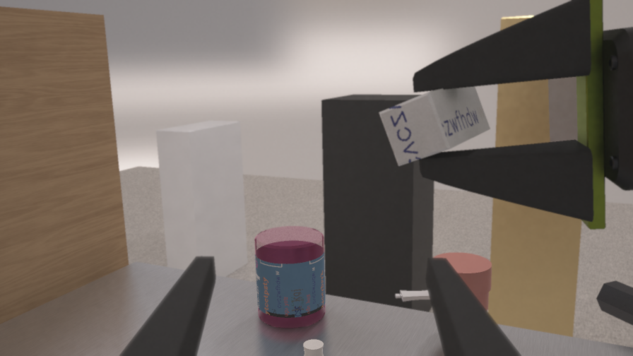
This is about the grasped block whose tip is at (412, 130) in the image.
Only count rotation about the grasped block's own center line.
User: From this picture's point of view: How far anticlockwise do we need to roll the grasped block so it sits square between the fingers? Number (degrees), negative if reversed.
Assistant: -17
